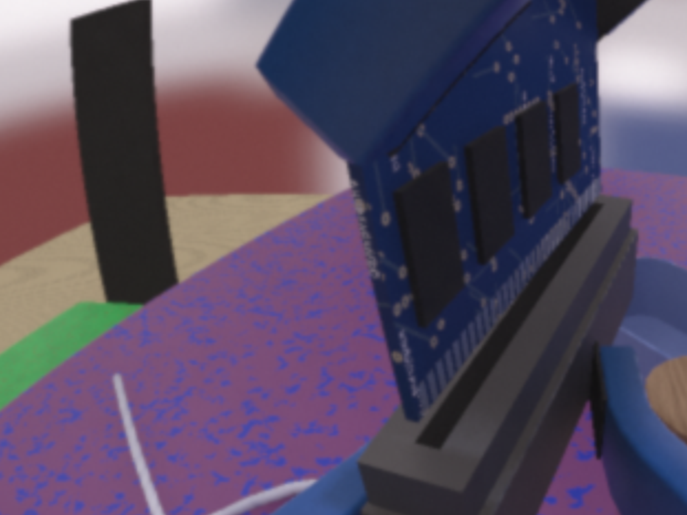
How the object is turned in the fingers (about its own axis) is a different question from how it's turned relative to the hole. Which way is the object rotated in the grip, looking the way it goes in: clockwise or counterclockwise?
clockwise

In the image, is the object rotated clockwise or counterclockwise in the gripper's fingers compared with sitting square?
clockwise

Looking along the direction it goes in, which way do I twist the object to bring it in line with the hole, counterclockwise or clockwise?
Twist it 2° counterclockwise.

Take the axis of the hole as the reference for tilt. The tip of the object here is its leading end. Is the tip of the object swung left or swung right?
It's swung right.

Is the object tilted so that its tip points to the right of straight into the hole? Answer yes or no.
yes

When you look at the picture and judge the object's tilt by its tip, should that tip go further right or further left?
The tip should go further left.

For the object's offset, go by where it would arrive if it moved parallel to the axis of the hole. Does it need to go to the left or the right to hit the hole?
right

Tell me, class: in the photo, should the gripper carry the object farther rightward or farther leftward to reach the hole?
It should carry it farther rightward.
